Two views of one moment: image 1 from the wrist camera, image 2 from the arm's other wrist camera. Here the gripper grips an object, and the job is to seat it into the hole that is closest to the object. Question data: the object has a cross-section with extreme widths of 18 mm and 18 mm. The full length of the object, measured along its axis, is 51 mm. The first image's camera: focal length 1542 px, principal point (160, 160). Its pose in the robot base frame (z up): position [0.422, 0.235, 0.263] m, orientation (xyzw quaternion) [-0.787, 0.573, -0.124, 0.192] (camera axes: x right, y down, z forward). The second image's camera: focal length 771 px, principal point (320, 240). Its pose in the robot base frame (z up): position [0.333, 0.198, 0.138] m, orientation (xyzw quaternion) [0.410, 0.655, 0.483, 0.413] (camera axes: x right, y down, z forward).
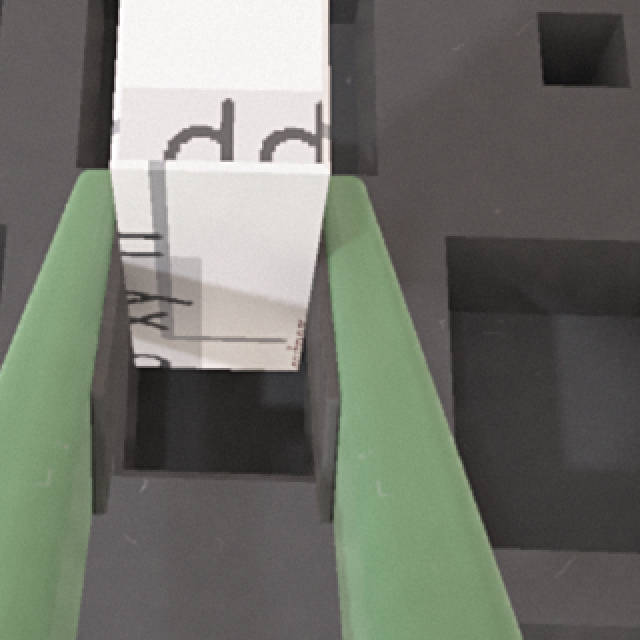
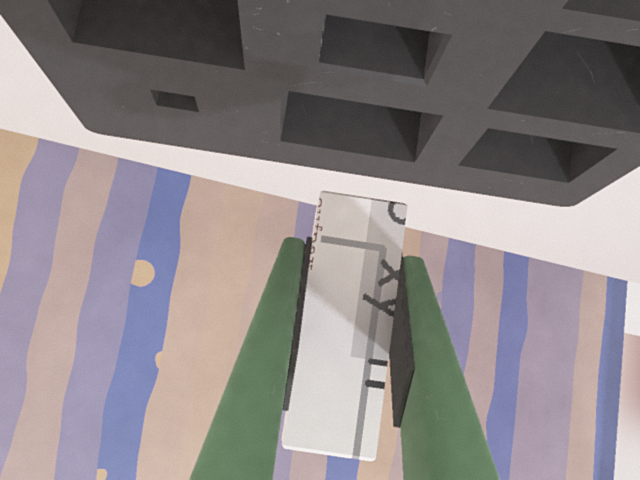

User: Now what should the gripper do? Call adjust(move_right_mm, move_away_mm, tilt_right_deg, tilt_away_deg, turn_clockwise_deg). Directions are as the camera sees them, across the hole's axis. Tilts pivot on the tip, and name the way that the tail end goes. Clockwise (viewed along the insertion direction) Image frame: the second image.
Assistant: adjust(-0.9, 2.2, 0, 0, 0)

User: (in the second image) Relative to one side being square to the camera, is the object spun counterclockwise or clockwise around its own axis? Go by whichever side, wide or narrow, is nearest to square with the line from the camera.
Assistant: Clockwise

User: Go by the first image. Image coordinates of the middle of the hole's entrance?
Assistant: (221, 377)

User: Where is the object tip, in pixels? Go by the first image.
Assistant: (218, 294)

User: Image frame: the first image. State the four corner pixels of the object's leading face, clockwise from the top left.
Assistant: (147, 225), (292, 229), (291, 367), (141, 362)

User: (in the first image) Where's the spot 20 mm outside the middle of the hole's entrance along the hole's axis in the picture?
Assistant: (223, 326)

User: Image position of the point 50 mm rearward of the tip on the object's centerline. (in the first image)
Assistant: (222, 81)

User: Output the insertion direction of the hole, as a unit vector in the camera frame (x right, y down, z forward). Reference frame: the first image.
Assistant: [0.03, 0.45, 0.90]

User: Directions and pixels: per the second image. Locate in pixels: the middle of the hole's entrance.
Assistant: (377, 52)

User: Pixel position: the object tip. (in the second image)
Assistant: (359, 206)

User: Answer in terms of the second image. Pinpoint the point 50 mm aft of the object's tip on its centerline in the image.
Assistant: (326, 444)

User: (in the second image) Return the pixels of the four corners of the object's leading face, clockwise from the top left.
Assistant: (323, 190), (404, 202), (392, 220), (318, 209)

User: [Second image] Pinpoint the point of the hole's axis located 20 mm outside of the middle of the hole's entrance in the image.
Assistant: (365, 136)

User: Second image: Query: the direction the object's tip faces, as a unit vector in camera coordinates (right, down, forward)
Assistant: [0.14, -0.97, 0.19]

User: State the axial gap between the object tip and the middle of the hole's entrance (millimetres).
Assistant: 36.6 mm

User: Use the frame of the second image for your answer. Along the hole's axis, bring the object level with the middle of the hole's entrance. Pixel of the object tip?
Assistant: (381, 49)

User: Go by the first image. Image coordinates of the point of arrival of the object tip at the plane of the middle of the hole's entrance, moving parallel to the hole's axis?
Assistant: (215, 393)
